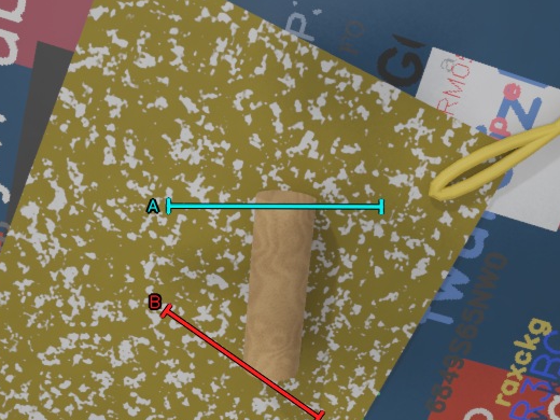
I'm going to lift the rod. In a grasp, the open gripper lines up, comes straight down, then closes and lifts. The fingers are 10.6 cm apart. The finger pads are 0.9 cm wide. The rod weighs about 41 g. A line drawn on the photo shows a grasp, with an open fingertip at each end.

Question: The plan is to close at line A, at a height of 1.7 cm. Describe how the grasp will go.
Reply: It's held firmly, and lifts cleanly.
